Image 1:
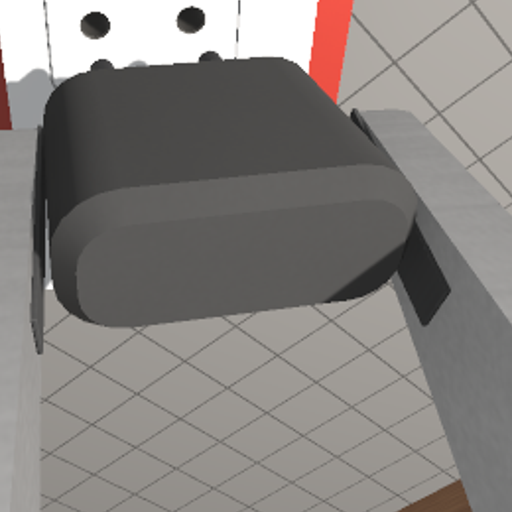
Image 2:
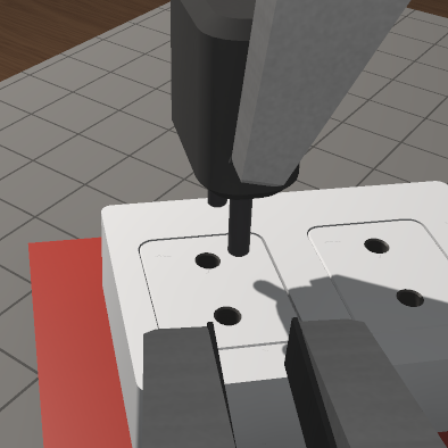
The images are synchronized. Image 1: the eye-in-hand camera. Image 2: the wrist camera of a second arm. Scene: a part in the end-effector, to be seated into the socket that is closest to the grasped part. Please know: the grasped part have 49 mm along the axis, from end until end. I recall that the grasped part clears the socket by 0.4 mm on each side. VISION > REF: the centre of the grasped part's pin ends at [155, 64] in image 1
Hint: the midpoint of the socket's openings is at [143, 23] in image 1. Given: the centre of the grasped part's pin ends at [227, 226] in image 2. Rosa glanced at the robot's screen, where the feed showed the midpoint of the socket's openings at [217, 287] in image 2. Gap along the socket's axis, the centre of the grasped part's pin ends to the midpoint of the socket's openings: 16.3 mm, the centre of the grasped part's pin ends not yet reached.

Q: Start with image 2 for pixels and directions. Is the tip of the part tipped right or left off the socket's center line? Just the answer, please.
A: Right
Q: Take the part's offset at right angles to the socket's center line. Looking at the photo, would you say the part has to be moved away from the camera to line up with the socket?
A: No
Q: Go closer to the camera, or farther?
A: Closer.
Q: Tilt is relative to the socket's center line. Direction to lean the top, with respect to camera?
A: Toward the camera.
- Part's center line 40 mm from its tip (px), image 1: [219, 208]
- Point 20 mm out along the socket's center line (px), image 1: [155, 70]
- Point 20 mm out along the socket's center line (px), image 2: [225, 214]
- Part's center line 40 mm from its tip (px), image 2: [234, 39]
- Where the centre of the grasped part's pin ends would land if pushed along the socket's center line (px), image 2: [220, 285]
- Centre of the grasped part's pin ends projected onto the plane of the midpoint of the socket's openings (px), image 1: [145, 26]
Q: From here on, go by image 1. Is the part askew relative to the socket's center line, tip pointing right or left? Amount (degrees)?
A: Left, 4°
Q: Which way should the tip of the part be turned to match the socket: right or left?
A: Right
